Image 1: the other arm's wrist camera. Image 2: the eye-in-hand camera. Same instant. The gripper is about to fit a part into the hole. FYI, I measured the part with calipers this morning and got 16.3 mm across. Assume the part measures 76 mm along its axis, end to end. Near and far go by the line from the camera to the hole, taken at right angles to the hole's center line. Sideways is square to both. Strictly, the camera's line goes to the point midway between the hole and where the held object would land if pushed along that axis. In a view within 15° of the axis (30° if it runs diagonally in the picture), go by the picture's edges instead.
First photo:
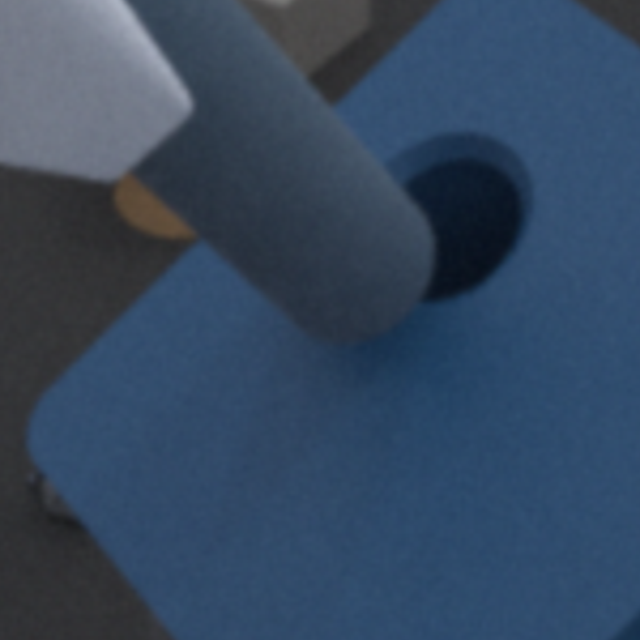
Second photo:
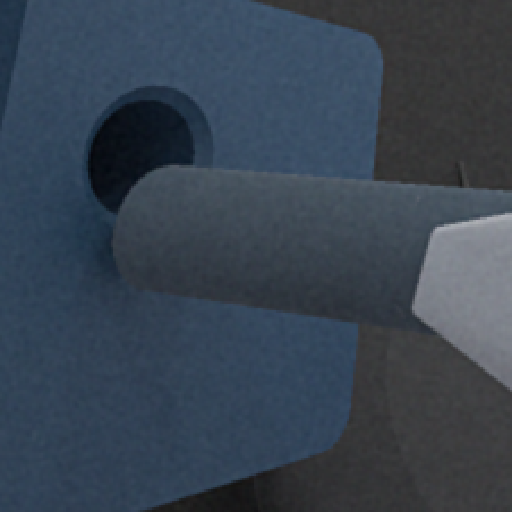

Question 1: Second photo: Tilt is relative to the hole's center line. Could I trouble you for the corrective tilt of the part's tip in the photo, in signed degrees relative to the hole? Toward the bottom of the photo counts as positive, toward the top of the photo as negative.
+1.7°
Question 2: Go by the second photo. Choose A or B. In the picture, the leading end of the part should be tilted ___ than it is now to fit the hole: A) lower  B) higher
A
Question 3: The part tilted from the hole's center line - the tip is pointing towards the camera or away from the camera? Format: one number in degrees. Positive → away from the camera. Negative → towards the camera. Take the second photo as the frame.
-7.2
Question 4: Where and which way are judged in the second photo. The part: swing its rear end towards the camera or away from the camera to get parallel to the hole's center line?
Towards
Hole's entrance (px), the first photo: [437, 219]
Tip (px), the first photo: [355, 265]
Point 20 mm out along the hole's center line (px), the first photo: [346, 108]
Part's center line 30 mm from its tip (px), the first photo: [217, 123]
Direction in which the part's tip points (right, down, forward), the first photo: [0.39, 0.40, 0.82]
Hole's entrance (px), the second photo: [152, 158]
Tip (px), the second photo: [164, 227]
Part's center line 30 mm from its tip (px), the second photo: [349, 248]
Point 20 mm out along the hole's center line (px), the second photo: [252, 160]
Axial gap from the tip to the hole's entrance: 4 mm
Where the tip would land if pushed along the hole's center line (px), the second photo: [144, 225]
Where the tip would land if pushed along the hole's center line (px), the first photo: [374, 286]
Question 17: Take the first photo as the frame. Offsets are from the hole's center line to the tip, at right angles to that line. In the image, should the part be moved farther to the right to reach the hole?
Yes
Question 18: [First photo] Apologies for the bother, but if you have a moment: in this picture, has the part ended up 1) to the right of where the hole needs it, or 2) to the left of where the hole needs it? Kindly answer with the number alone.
2
